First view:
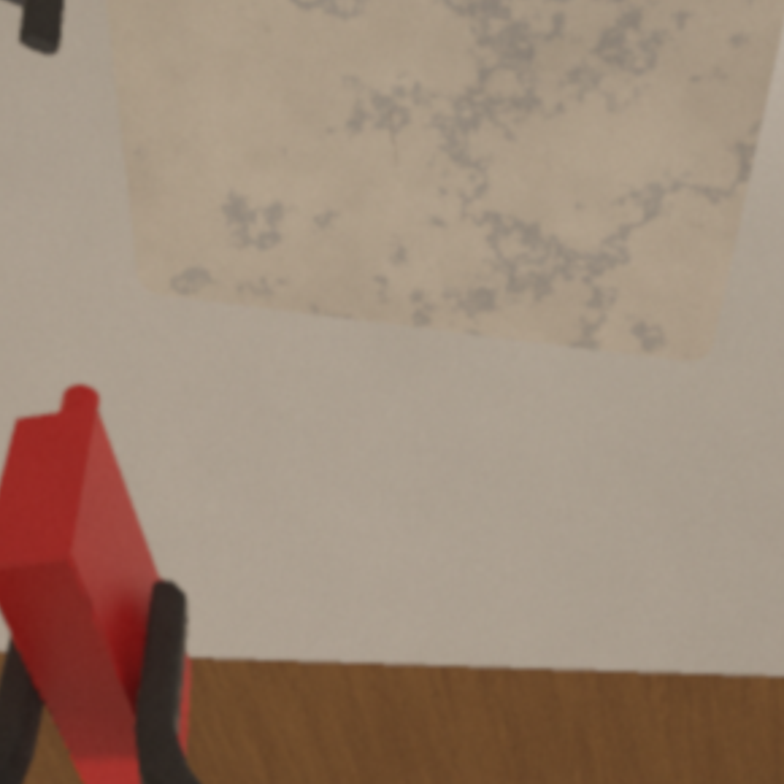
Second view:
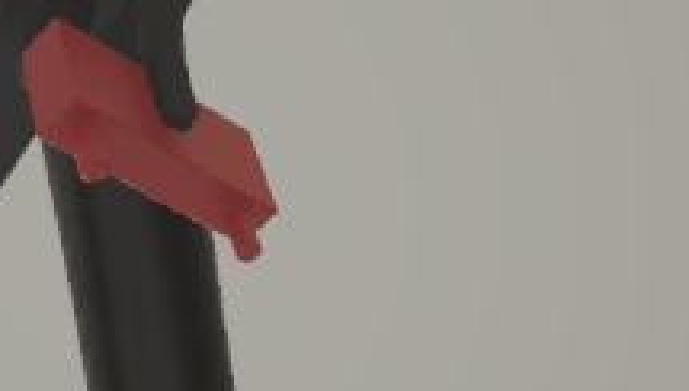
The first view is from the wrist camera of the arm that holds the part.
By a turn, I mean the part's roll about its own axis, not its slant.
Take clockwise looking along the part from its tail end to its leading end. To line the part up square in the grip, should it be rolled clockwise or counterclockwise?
Clockwise
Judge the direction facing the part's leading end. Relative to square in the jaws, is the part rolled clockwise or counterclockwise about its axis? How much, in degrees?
Clockwise, 11°
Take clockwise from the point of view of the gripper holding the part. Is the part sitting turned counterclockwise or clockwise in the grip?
Counterclockwise
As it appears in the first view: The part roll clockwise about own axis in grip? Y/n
No
